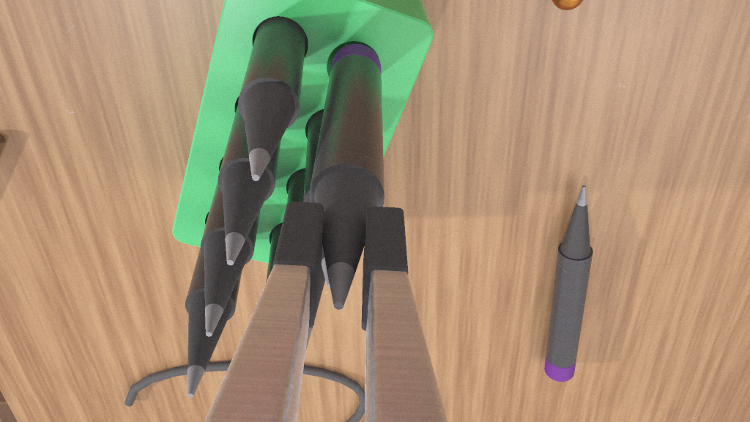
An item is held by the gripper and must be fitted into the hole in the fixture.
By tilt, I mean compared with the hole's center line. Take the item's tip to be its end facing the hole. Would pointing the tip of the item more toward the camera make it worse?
No

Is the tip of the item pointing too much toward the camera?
No

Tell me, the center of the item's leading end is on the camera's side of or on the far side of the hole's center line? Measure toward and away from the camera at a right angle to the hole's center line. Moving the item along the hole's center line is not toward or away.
camera's side

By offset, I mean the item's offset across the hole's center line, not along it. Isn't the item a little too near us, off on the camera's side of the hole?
Yes

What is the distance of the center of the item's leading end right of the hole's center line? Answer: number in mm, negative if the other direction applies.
+1

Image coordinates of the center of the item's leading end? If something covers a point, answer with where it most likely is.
(356, 67)

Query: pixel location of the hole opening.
(353, 67)

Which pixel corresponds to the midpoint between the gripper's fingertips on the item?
(344, 234)

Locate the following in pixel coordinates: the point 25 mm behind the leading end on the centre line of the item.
(354, 94)

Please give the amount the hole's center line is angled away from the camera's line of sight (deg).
22

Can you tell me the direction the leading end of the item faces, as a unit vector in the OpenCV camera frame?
[0.00, -0.52, 0.86]

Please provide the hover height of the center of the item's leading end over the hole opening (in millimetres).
3

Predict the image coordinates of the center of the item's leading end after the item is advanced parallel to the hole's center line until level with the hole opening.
(356, 63)
